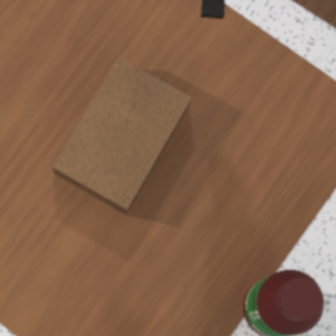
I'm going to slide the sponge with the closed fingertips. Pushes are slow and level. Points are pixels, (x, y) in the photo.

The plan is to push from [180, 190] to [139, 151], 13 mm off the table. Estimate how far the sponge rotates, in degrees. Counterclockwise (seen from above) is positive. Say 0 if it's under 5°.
0
